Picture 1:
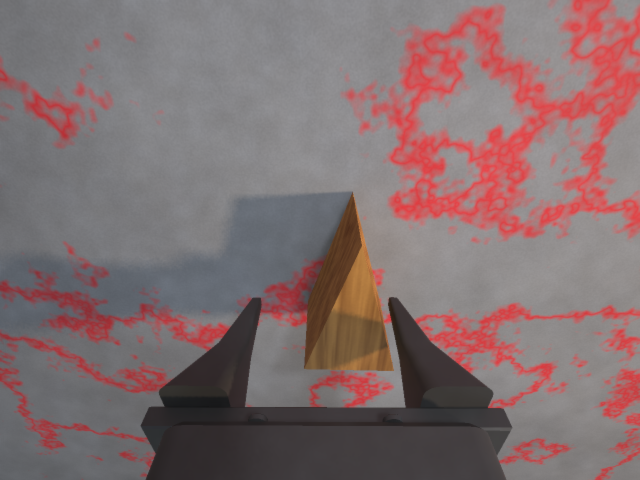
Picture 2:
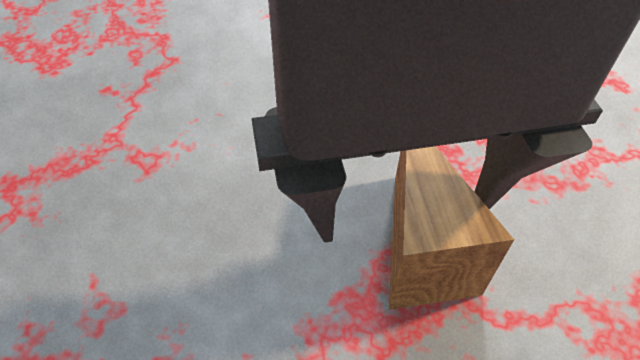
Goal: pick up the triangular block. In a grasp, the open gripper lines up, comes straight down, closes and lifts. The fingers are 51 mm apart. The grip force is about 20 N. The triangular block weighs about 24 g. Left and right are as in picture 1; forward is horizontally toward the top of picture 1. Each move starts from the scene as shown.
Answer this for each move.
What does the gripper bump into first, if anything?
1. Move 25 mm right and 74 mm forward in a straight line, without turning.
Nothing
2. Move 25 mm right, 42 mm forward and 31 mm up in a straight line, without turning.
Nothing
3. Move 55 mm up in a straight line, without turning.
Nothing
